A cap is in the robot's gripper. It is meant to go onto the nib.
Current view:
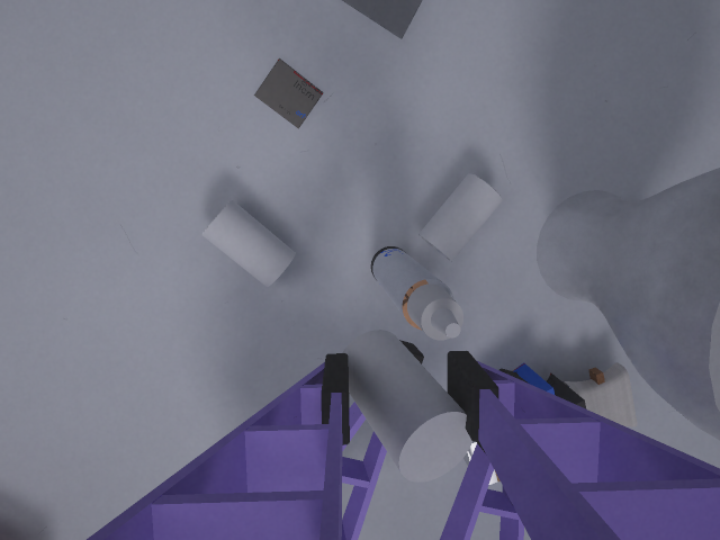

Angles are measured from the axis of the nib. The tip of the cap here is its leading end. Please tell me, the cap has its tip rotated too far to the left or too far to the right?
Too far to the left.
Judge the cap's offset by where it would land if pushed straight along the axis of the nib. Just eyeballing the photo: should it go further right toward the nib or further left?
It should go further right.
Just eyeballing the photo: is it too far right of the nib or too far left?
It's too far left.
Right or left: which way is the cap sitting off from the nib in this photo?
left
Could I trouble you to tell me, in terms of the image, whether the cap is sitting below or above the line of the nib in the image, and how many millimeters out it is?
Below, 5.1 mm
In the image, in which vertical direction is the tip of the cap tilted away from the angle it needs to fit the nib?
Up
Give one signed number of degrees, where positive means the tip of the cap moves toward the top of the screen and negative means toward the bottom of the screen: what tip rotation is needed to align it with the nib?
-12.9
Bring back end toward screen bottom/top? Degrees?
Toward screen top, 12.9°
